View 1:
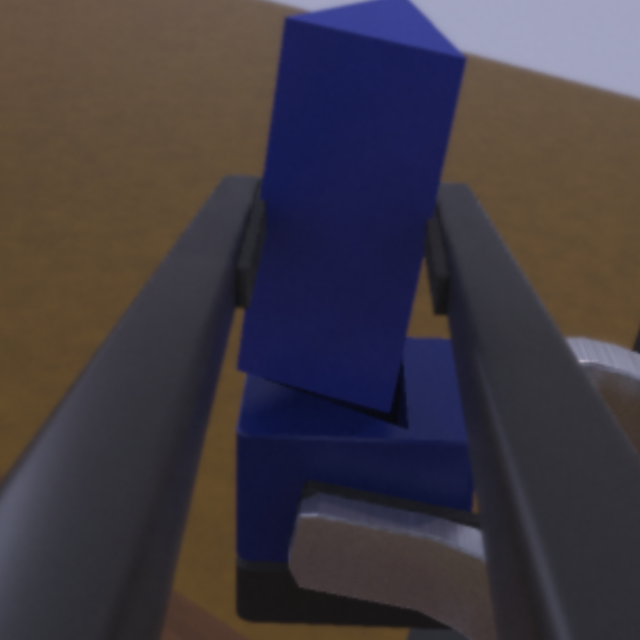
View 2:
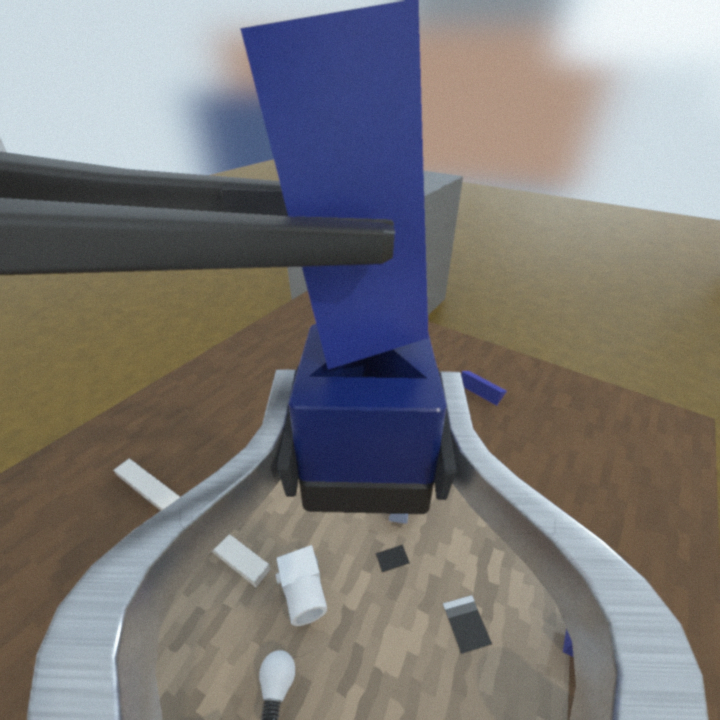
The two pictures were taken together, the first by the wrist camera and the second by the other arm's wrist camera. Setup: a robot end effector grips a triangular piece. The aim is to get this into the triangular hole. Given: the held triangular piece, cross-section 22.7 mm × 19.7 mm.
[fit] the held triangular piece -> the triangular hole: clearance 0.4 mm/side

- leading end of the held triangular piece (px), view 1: [323, 364]
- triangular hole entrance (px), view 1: [357, 381]
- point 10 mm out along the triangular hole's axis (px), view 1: [360, 320]
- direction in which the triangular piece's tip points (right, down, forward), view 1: [-0.15, 0.89, 0.42]
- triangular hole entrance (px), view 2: [367, 358]
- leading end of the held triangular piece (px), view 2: [369, 336]
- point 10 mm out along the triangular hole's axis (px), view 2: [368, 317]
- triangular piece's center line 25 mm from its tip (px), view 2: [352, 228]
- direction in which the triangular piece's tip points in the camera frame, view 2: [0.14, 0.76, 0.64]
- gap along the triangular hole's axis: 3 mm
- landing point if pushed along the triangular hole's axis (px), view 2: [369, 346]
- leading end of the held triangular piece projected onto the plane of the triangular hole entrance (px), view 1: [322, 379]
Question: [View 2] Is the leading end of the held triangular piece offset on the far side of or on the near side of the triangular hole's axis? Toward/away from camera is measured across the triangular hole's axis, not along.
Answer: far side
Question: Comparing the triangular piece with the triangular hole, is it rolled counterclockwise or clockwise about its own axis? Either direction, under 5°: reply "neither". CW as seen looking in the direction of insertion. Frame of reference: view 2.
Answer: counterclockwise
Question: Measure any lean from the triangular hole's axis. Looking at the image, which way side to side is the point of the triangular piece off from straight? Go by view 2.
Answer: Right
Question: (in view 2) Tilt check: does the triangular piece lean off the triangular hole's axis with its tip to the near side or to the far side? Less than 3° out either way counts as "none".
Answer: far side
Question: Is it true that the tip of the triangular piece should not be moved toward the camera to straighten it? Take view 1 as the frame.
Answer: No
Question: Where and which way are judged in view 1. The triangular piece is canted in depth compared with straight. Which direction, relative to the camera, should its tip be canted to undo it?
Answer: Toward the camera
